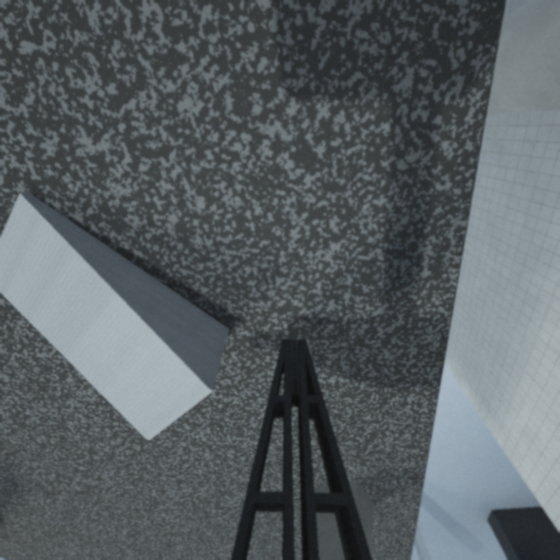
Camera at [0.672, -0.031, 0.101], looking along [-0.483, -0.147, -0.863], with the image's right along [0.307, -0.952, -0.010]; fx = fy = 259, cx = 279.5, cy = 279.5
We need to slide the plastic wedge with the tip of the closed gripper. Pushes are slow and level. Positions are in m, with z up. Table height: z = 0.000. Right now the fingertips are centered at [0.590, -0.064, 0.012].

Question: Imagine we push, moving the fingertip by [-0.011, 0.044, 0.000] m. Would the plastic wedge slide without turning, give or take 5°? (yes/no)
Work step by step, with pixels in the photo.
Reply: The push goes from [293, 347] to [196, 342].
In the photo, it goes mostly left.
The center of mass is at [130, 335].
The push's line passes through the center of mass.
Pushing left, through the center of mass, slides it with almost no turn.
Answer: yes

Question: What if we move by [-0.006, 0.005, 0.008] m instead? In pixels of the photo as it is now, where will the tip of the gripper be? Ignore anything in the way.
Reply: [278, 366]

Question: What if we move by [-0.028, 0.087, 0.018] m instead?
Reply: [72, 378]

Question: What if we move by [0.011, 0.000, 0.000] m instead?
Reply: [301, 330]

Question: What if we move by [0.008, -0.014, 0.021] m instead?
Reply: [336, 379]

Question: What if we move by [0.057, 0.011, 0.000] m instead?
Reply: [317, 228]

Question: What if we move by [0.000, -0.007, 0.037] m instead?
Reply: [316, 428]

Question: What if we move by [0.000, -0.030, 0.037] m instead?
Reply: [375, 441]
